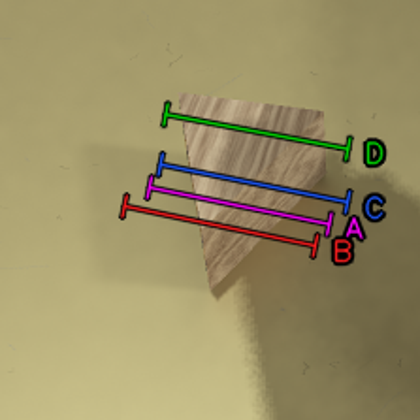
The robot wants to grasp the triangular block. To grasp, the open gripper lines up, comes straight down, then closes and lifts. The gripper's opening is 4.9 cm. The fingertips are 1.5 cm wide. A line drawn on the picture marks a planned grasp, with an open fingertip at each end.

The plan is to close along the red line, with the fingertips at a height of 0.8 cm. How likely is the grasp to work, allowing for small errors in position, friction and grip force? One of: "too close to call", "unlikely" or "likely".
likely
